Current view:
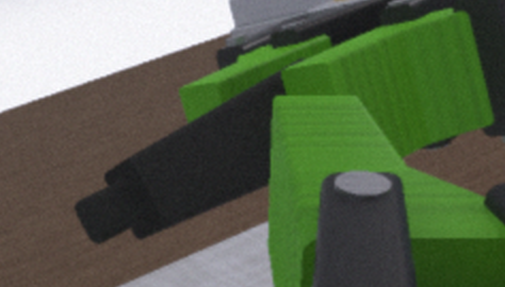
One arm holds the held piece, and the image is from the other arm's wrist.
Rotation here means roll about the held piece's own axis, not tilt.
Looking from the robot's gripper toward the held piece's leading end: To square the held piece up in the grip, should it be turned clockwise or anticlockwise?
Anticlockwise
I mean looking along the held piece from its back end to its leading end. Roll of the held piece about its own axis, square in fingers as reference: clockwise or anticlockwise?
Clockwise
